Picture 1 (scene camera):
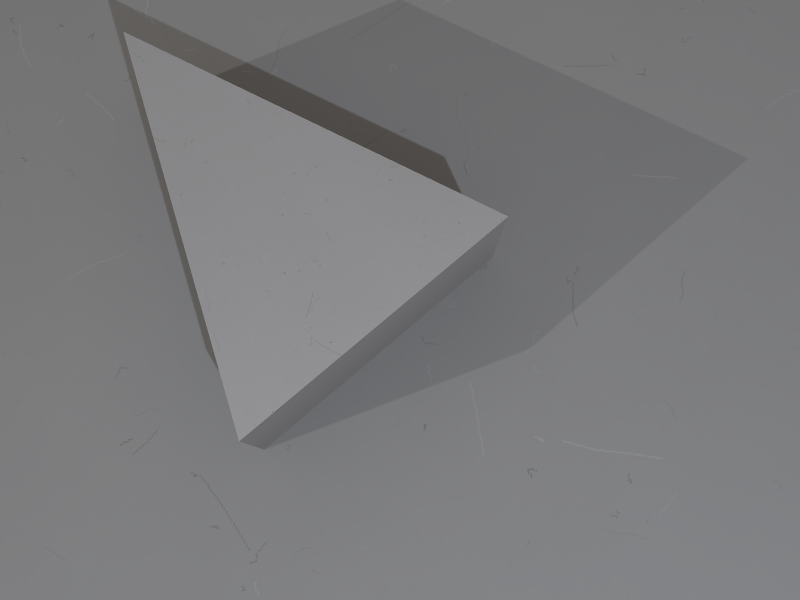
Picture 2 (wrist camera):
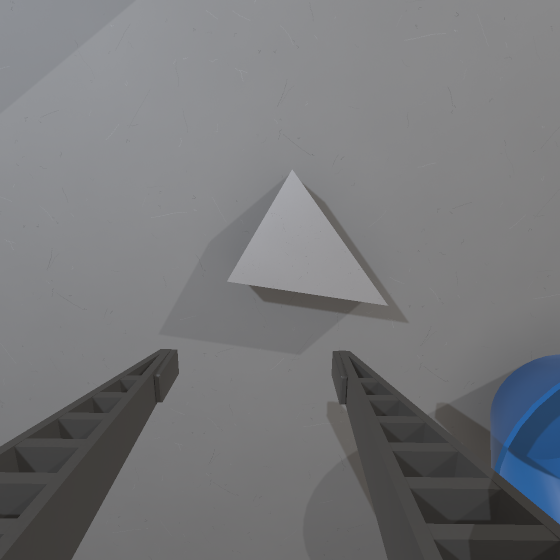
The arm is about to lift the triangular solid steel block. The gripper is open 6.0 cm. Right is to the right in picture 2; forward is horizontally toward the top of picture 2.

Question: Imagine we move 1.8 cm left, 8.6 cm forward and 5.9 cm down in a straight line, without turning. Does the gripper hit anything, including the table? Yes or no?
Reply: No
